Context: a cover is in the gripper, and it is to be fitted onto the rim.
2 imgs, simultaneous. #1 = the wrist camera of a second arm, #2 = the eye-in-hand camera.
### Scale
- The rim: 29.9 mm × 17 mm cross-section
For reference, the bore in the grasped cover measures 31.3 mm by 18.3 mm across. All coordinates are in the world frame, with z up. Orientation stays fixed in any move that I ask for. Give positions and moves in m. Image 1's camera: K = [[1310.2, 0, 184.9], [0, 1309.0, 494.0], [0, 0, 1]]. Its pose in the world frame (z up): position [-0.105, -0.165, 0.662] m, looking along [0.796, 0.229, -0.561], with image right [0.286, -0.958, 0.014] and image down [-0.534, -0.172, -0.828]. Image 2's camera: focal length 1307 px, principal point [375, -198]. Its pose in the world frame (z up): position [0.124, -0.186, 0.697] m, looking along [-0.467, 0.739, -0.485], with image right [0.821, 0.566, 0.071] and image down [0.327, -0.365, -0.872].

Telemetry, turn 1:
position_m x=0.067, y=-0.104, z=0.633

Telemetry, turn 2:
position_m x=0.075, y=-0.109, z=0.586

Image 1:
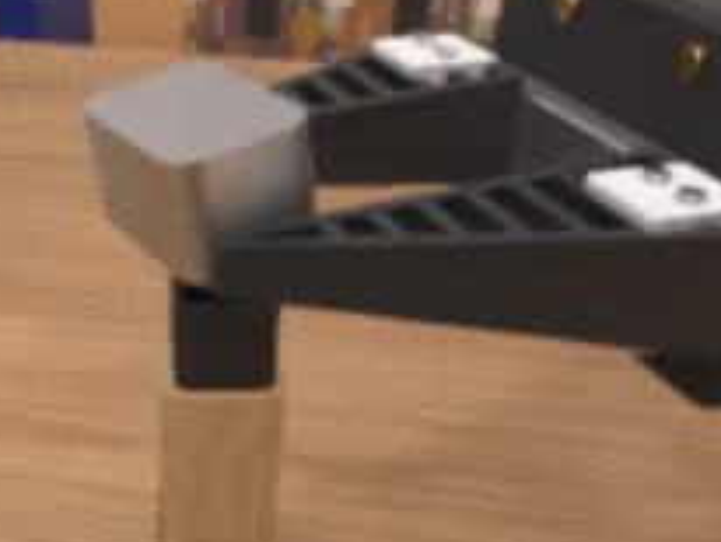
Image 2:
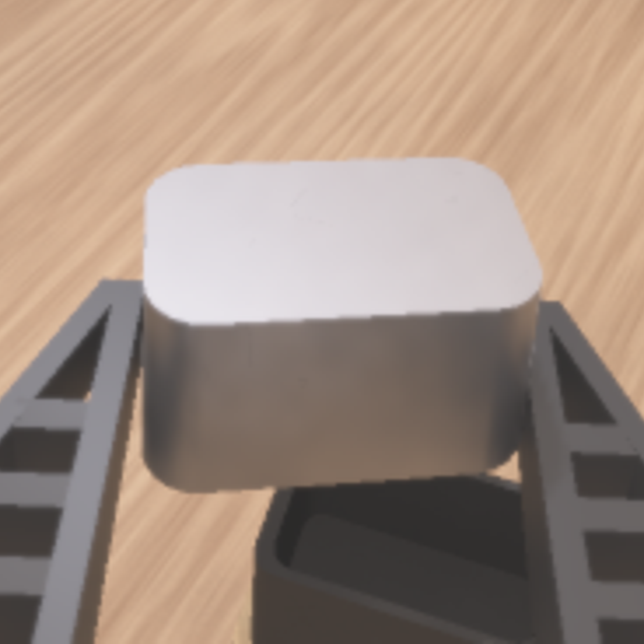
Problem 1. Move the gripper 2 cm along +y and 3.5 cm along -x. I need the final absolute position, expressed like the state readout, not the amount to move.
x=0.040, y=-0.089, z=0.586
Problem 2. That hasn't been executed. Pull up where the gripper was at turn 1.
x=0.067, y=-0.104, z=0.633
